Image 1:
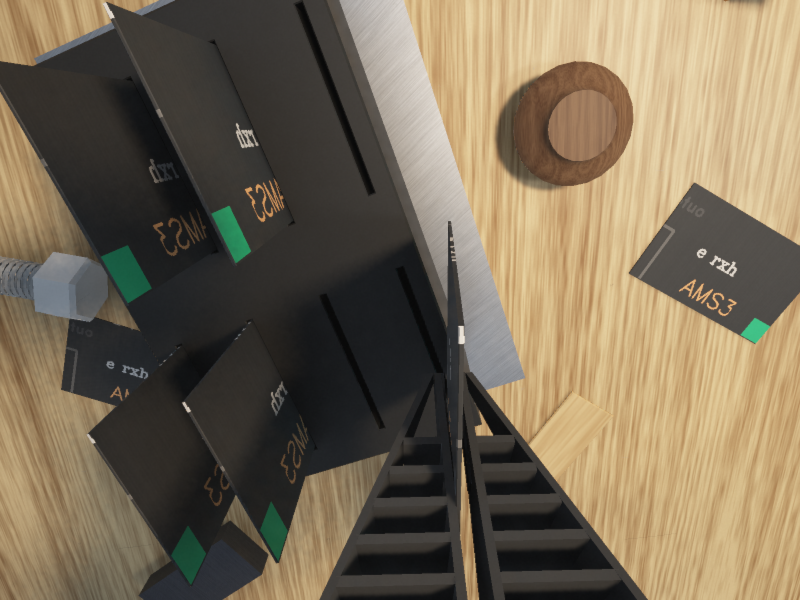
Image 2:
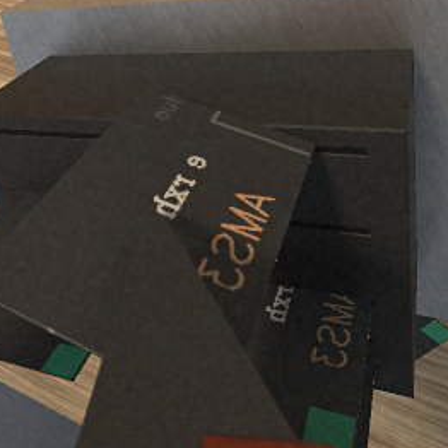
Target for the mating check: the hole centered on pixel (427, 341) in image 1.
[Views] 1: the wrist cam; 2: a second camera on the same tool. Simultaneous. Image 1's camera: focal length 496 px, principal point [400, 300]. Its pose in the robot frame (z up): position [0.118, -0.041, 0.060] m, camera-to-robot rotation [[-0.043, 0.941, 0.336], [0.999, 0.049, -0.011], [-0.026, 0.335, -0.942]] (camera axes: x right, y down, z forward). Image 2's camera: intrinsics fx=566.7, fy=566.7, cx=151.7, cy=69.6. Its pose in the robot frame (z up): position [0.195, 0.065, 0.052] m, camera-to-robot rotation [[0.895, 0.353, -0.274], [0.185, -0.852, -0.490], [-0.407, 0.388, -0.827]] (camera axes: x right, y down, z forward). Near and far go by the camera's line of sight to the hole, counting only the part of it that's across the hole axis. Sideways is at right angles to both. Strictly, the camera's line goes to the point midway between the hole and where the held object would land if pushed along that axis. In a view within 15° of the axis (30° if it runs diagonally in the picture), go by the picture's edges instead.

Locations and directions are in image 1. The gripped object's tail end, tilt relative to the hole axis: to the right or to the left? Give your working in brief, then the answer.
Tip at [448, 302]
50 mm back along its center line: [452, 374]
If it were straight, that would be at [462, 374]
The difference has a component of 9.9 px to the left
At about 4.28 px/mm, that's 9.9 / 4.28 = 2.3 mm
Its tail end leans asin(2.3 / 50) = 3° that way, so its tip points to the right
So: Left
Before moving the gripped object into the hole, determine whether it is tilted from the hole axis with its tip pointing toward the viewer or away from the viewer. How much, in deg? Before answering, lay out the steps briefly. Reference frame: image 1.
If it were straight, the gripped object would be seen about 20° from end-on
It's seen about 20° from end-on
Its tail end leans 20 - 20 = 0°
So: 0°
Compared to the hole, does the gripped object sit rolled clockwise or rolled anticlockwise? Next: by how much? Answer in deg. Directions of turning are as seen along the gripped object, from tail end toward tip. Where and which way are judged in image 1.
Clockwise, 19°
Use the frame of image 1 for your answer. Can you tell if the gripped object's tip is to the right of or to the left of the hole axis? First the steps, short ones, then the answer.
Tip at [448, 302], hole at [427, 341]
Gap along the axis ≈ 1.1 mm
Pushed straight in, it lands at [448, 301]
Its miss has a component of 25.4 px to the right
Scale that way ≈ 2.98 px/mm
Offset = 25.4 / 2.98 = 8.5 mm
So: Right
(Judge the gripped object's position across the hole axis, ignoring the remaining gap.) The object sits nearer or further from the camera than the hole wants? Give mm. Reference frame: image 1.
Nearer, 13.6 mm.
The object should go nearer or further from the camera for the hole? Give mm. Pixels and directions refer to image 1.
Further, 13.6 mm.
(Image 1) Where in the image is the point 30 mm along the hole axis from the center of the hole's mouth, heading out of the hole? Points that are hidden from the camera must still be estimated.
[430, 384]
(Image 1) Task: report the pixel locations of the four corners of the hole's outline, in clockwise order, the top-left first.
[396, 269], [403, 267], [456, 406], [450, 407]
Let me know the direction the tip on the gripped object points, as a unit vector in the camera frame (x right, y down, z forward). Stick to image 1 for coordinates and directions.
[0.07, -0.33, 0.94]
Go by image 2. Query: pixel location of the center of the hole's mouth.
[269, 147]
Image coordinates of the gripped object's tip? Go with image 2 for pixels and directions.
[227, 114]
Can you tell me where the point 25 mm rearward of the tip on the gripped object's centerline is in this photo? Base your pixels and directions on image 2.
[198, 160]
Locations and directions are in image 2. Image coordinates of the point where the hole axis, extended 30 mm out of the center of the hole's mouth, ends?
[241, 205]
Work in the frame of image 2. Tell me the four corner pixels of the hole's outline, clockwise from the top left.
[184, 139], [365, 149], [365, 156], [186, 145]
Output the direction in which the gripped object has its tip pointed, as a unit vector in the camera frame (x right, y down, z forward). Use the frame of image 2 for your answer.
[0.41, -0.43, 0.80]
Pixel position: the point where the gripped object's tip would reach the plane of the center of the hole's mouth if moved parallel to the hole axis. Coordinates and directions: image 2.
[228, 112]
